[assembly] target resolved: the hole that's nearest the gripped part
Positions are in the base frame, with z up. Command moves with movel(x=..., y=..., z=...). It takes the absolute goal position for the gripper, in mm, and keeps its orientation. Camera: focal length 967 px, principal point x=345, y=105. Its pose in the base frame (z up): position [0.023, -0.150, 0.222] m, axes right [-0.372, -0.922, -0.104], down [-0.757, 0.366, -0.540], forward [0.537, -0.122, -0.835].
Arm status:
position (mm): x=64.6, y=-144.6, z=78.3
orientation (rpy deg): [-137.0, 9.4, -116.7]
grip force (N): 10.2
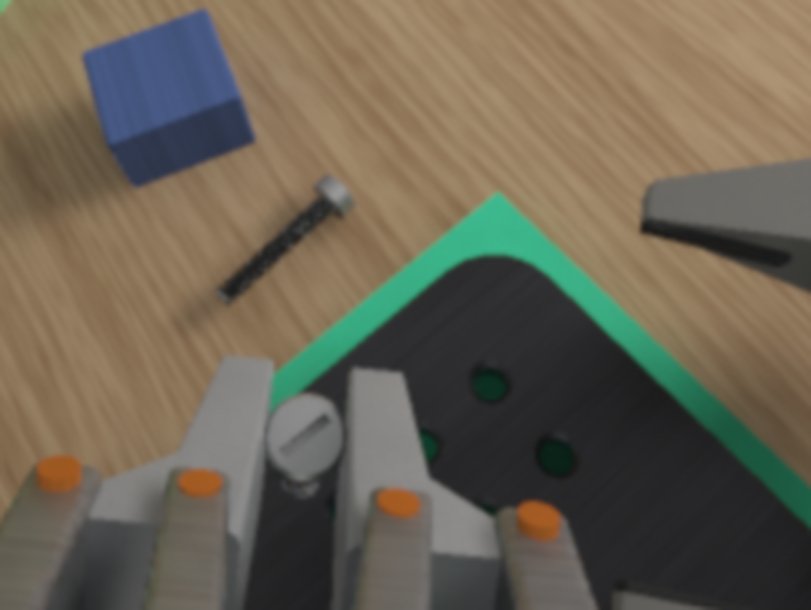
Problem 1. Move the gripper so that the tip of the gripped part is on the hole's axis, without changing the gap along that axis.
movel(x=61.7, y=-149.7, z=78.3)
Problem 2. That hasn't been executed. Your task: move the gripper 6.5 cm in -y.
movel(x=64.6, y=-209.6, z=78.3)
